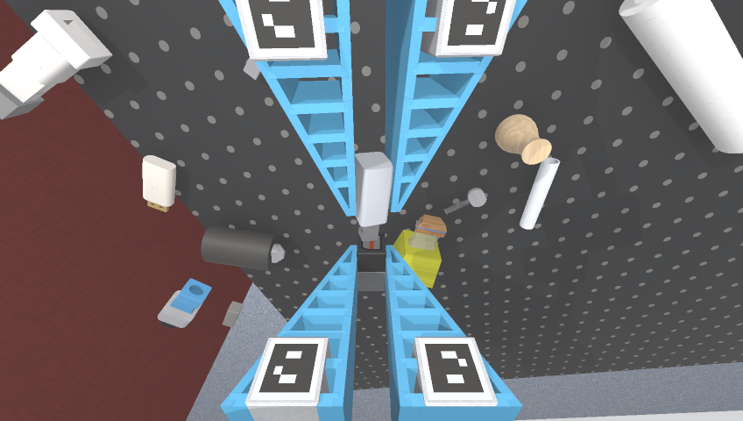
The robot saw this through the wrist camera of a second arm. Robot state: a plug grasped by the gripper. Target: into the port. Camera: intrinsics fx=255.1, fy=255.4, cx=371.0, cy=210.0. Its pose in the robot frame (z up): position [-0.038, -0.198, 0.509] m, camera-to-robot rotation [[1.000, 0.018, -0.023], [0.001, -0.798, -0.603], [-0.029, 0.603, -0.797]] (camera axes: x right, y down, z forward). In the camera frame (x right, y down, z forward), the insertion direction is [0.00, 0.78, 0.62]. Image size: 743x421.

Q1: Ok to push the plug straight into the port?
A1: No. Tilt the plug's tail end 4 degrees left, pivoting on its leading end. Turn it 20 degrees clockwise, as seen from its tail end. Move the plug 1.8 mm right and 3.3 mm toward the camera. Then slide it straight in.
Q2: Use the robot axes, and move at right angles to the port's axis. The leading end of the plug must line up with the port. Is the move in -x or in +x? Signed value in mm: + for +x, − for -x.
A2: 2.0
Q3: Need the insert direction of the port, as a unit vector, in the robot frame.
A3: [0.00, -1.00, -0.02]
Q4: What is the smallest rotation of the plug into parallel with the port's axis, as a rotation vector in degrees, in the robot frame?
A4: [1, 0, 4]
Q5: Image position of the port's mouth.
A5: (371, 242)
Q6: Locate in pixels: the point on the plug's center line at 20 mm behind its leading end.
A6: (370, 201)
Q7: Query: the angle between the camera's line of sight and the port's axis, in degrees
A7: 45
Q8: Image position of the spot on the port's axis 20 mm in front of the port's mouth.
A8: (371, 208)
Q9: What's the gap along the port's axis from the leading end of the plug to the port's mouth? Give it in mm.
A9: 1.1 mm
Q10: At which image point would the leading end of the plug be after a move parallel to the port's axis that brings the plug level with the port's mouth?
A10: (367, 237)
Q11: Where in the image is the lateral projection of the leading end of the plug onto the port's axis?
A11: (371, 240)
